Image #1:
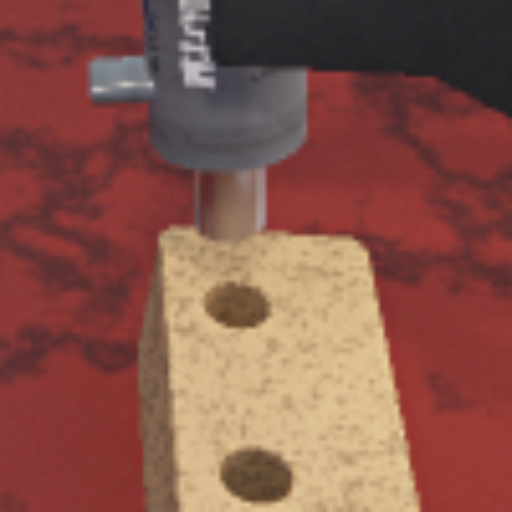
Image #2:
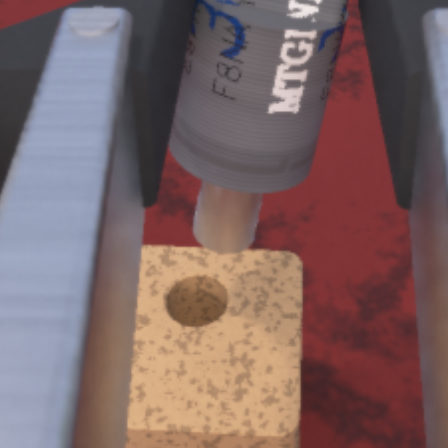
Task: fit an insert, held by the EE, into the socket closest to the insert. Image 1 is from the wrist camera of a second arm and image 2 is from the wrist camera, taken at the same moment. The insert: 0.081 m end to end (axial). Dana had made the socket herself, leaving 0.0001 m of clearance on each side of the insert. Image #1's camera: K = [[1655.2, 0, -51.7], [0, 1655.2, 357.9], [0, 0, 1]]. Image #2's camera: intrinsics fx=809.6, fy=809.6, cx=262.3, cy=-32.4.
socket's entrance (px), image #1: [236, 303]
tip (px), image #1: [229, 226]
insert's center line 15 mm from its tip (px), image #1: [227, 133]
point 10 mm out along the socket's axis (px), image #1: [249, 253]
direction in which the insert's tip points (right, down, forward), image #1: [0.12, 0.81, 0.57]
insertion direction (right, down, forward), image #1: [-0.05, 0.69, 0.72]
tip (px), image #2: [222, 234]
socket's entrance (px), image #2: [197, 298]
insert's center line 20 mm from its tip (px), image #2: [246, 120]
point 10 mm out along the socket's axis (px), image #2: [194, 252]
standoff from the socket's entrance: 11.2 mm
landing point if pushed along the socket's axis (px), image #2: [224, 285]
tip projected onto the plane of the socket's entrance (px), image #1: [216, 283]

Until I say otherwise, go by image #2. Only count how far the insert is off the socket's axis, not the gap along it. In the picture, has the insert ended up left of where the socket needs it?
No

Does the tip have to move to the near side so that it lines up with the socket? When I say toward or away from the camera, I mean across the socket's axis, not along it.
yes

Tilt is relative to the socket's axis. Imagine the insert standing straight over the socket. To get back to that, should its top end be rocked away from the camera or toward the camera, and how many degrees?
Toward the camera, 8.6 degrees.

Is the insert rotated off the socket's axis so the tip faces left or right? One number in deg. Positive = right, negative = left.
-12.2
